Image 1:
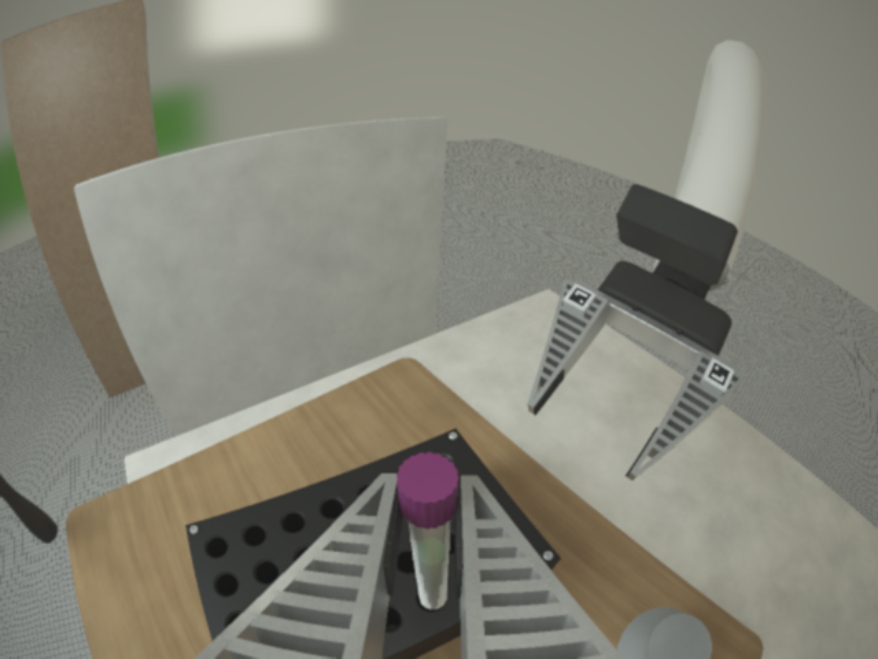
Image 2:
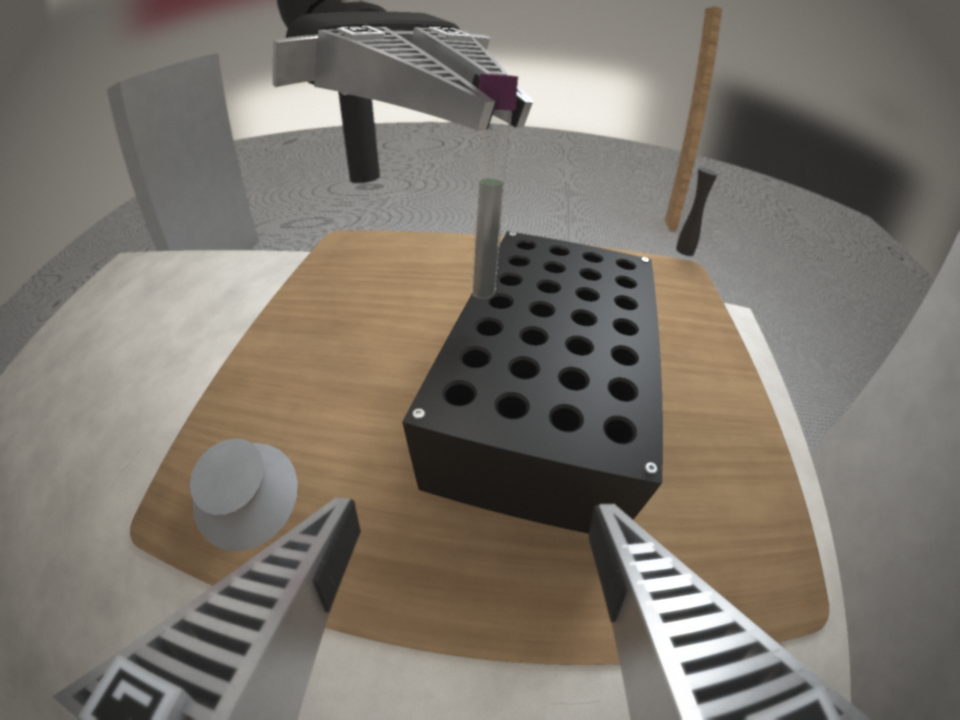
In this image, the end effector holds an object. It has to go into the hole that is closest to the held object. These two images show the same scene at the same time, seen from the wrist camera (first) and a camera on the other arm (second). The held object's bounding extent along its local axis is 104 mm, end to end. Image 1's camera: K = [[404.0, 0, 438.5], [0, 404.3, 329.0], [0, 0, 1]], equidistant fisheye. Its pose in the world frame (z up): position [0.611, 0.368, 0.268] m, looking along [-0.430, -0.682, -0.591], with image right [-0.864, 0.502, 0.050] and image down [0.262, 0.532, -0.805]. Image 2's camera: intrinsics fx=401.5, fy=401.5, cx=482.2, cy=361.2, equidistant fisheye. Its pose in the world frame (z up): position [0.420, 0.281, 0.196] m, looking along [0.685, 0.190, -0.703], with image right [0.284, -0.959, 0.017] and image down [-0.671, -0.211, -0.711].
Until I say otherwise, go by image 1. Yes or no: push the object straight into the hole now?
No. Swing the object's top 3° right, pivoting on its lower end. Move the object 1 mm left and 5 mm farther from the camera. Then guide it straight in.
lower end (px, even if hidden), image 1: (433, 597)
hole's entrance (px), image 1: (431, 598)
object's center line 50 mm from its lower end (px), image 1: (431, 559)
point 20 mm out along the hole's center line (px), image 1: (432, 587)
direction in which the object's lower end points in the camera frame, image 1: [0.00, 0.81, 0.59]
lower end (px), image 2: (482, 293)
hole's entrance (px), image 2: (489, 326)
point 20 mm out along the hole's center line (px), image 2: (490, 295)
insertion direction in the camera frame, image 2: [-0.02, 0.71, 0.70]
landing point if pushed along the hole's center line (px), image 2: (482, 322)
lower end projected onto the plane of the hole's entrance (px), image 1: (431, 607)
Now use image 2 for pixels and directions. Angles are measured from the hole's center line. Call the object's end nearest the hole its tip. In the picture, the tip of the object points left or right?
left
